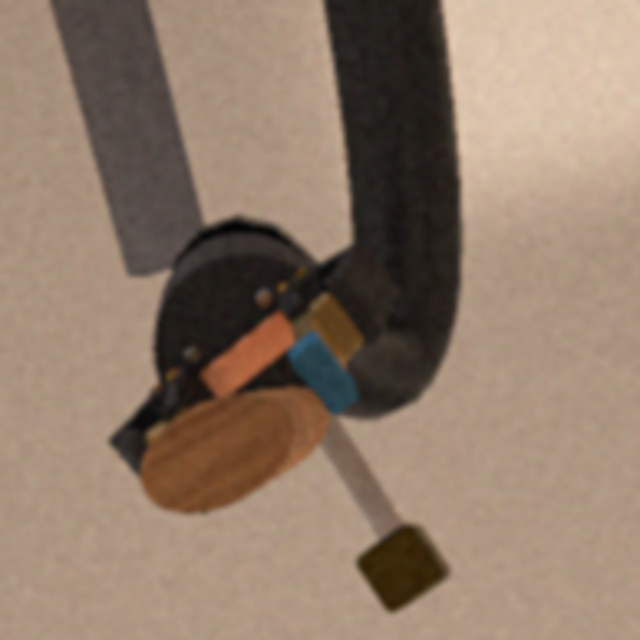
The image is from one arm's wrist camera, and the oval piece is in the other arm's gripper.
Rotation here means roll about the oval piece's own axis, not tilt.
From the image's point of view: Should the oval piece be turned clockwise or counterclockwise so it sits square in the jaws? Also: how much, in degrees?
Counterclockwise, 9°
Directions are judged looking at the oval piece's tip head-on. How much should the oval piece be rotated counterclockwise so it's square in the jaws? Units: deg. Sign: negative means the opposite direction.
9
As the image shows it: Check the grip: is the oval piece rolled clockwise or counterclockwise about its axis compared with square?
Clockwise
